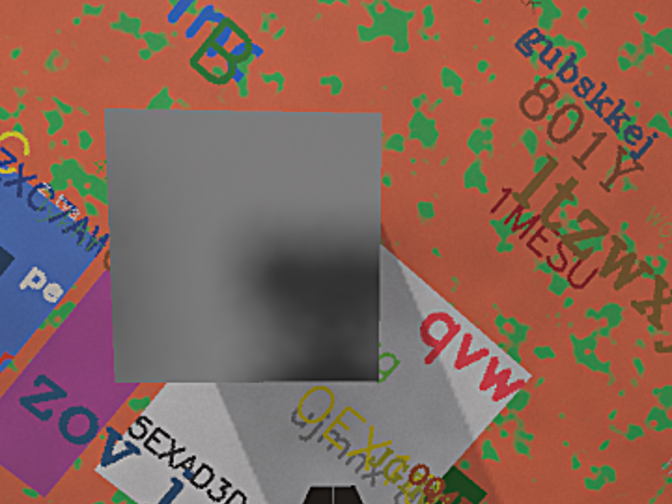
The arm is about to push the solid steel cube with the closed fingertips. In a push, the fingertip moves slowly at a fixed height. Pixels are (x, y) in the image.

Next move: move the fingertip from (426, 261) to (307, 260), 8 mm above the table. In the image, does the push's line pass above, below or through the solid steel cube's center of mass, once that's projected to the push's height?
Through it

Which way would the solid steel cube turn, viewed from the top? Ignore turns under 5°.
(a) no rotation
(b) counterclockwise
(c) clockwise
a
